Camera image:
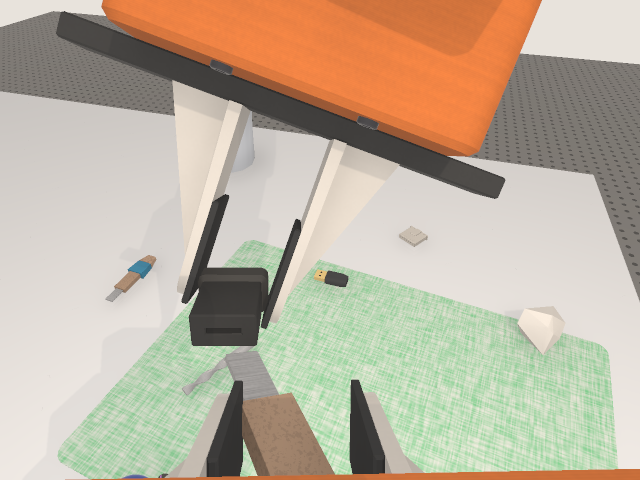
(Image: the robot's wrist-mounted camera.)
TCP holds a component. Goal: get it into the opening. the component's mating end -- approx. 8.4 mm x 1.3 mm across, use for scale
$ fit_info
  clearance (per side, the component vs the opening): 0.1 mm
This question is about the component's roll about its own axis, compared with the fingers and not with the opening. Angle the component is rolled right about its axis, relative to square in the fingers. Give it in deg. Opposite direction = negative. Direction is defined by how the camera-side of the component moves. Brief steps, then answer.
Across its tip, its midline runs from (225, 356) to (255, 352)
Square in the fingers, that would run from (225, 359) to (256, 349)
So it's rolled about 17° right
So: 17
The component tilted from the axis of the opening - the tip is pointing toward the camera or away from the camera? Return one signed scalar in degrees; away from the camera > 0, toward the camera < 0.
-4
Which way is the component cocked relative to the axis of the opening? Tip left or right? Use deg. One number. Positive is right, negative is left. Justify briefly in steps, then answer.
Tip at (241, 354)
30 mm back along its center line: (289, 460)
If it were straight, that would be at (221, 458)
The difference has a component of 69.3 px right
At about 5.23 px/mm, that's 69.3 / 5.23 = 13.3 mm
Its tail end leans asin(13.3 / 30) = 26° that way, so its tip points left
So: -26
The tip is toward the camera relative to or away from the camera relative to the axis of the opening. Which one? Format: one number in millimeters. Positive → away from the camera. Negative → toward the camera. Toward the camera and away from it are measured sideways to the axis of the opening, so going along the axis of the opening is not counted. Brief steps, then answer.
Tip at (241, 354), opening at (223, 331)
Gap along the axis ≈ 3.2 mm
Pushed straight in, it lands at (242, 346)
Its miss has a component of 11.0 px away from the camera
Scale that way ≈ 3.29 px/mm
Offset = 11.0 / 3.29 = 3.3 mm
So: 3.3
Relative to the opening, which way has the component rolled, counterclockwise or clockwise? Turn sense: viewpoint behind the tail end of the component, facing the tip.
Clockwise
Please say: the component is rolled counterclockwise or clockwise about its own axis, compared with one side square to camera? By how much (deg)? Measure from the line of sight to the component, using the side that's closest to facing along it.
30° clockwise
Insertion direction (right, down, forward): [-0.04, -0.40, 0.91]
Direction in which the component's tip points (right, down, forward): [-0.45, -0.51, 0.74]
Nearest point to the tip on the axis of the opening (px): (221, 339)
